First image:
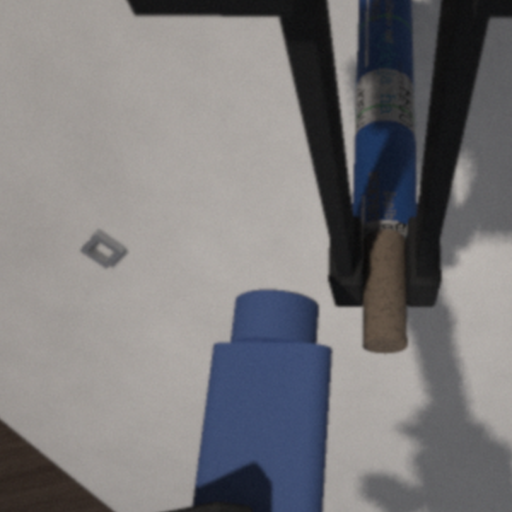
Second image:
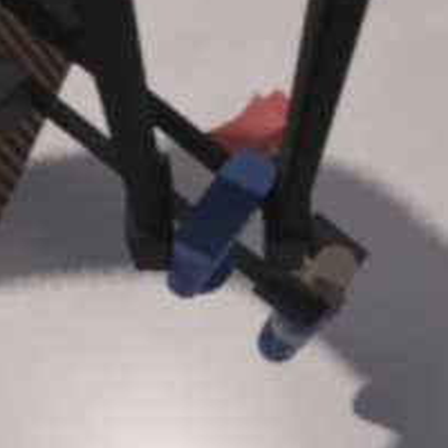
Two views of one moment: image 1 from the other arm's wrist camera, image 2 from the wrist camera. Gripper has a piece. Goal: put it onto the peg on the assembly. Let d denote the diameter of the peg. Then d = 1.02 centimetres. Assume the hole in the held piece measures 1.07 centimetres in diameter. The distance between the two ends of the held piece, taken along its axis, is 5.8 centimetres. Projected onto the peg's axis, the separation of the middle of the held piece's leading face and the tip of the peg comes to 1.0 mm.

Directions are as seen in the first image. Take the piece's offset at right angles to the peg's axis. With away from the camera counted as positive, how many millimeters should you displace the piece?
24 mm
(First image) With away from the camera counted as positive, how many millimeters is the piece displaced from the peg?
-24 mm
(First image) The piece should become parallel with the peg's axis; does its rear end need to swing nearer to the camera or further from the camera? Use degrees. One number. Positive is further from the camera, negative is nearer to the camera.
-5.8
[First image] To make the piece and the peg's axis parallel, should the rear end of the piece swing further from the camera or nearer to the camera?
Nearer
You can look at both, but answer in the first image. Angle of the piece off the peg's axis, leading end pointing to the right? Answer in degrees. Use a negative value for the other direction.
+1.0
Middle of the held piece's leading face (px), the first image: (277, 302)
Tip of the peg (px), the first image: (384, 346)
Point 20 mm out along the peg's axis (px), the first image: (384, 436)
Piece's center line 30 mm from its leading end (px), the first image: (261, 474)
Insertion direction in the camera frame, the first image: [0.00, -0.90, 0.43]
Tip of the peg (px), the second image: (336, 266)
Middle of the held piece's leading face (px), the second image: (199, 263)
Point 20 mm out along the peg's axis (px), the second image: (353, 243)
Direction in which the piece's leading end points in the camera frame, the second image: [-0.13, 0.18, 0.97]
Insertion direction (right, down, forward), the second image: [-0.07, 0.26, 0.96]
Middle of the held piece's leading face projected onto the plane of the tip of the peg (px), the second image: (199, 264)
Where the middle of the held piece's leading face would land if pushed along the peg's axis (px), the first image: (278, 298)
